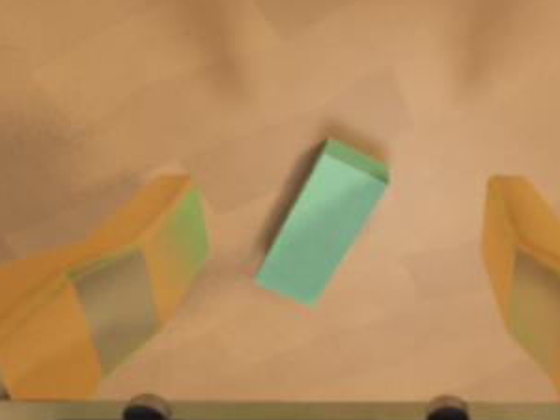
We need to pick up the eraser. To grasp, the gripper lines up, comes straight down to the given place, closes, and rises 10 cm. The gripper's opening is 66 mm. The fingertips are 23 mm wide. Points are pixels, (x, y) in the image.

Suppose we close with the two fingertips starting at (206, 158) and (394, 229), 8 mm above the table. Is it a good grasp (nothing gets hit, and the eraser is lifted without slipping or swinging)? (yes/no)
yes
